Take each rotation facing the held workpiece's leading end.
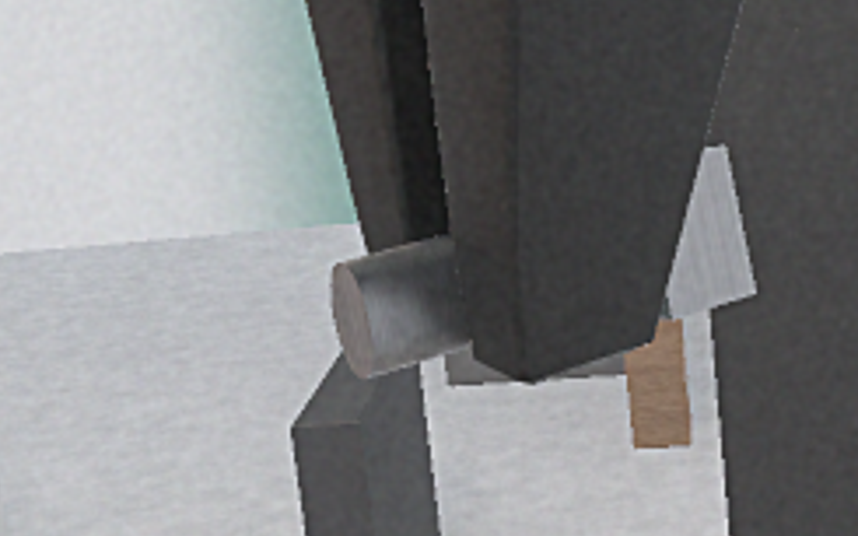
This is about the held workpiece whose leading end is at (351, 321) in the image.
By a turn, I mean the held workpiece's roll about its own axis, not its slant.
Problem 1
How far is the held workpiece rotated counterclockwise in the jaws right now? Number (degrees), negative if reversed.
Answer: 19
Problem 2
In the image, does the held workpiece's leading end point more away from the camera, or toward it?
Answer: toward
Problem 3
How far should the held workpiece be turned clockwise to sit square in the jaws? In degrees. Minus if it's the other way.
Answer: 19
